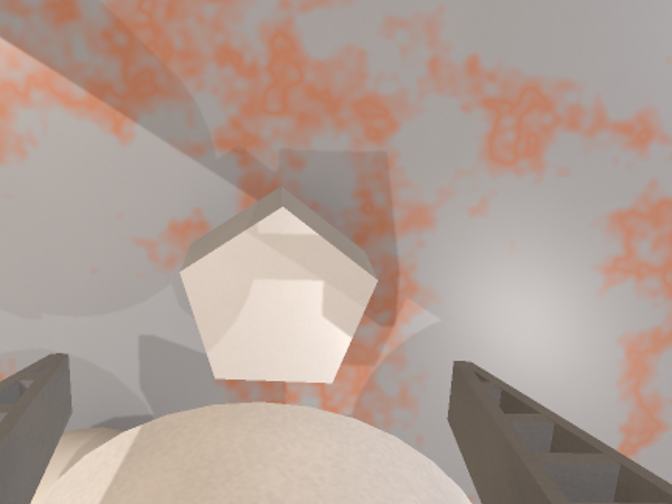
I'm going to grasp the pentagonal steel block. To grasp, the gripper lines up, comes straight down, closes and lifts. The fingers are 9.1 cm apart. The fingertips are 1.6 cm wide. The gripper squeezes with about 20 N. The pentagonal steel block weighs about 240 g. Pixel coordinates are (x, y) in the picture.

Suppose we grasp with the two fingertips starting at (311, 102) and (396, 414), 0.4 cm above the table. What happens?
It slips out as the fingers close.
